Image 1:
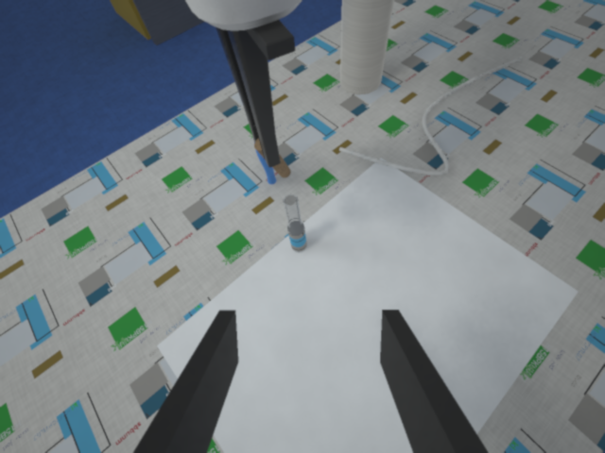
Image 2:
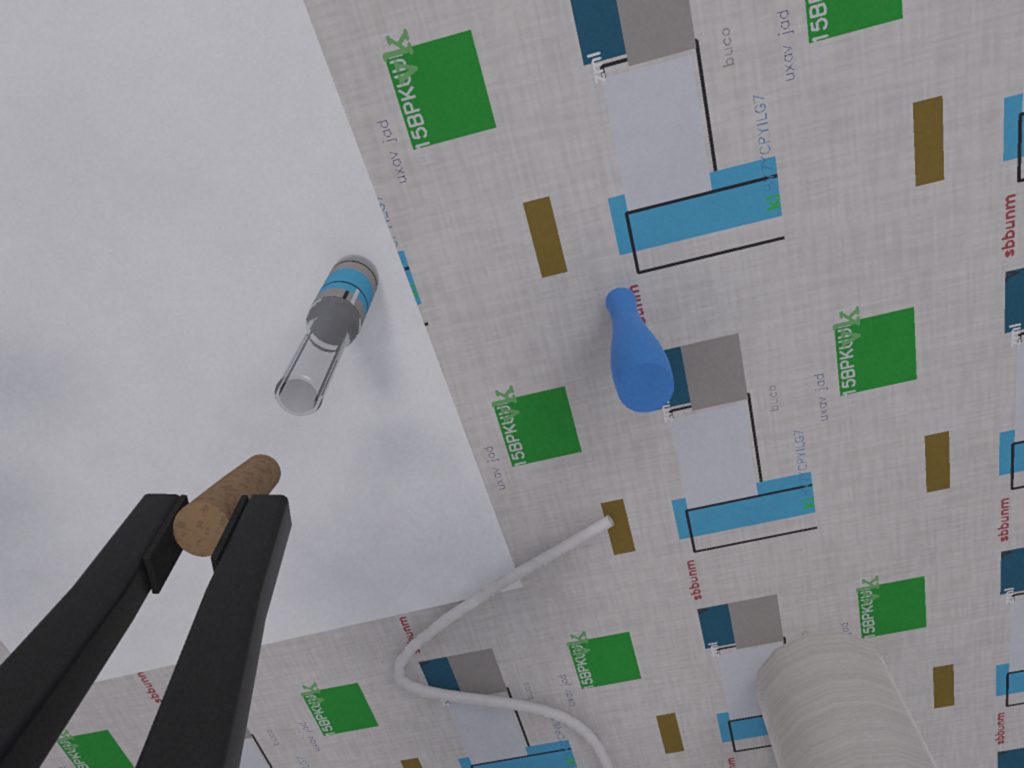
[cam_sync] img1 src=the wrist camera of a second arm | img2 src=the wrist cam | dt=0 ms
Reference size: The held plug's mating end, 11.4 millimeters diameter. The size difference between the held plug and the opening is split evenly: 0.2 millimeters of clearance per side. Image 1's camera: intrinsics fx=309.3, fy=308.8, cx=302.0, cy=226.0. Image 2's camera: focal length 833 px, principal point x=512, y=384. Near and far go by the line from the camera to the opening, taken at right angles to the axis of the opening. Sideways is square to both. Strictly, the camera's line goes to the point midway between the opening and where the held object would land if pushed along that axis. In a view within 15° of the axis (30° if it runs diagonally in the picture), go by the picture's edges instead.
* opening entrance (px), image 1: x=290, y=200
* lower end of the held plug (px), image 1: x=285, y=172
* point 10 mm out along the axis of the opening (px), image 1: x=289, y=194
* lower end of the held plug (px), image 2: x=261, y=472
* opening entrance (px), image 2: x=298, y=396
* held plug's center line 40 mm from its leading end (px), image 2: x=208, y=523
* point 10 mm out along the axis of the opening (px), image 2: x=290, y=412
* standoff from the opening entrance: 41.6 mm
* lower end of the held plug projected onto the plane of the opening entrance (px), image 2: x=298, y=396
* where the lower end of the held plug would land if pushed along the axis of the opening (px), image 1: x=290, y=200

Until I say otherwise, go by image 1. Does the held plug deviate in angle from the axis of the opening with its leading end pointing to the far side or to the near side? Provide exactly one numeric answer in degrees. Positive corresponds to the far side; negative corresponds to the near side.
5

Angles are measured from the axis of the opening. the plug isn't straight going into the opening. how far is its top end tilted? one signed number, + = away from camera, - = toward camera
-5°

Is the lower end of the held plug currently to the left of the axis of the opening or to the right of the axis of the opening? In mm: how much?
right, 0.2 mm

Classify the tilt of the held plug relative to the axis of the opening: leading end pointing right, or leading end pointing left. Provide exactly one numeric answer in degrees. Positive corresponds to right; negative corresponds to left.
18

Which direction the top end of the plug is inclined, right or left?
It is inclined to the left.

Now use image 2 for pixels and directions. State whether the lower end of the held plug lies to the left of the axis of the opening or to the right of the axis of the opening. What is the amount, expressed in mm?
right, 0.1 mm
